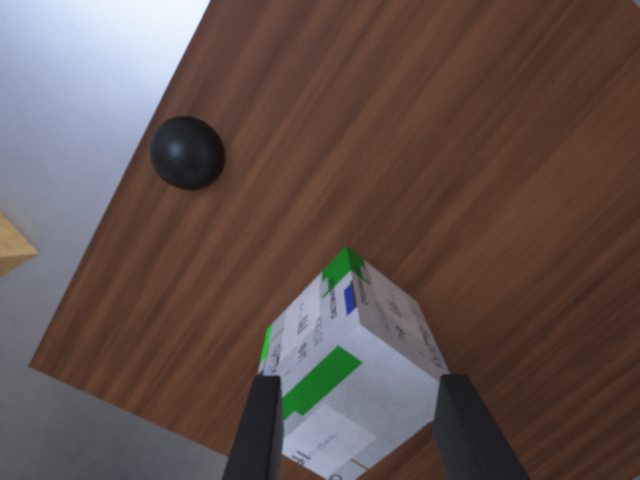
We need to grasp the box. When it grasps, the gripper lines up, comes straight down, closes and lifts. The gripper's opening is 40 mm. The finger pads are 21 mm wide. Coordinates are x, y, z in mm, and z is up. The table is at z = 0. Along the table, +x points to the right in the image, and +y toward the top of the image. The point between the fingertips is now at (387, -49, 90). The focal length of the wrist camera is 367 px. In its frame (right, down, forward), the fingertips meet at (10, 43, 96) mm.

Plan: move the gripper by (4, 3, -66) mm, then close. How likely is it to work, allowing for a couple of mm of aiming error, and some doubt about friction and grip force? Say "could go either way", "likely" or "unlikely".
unlikely
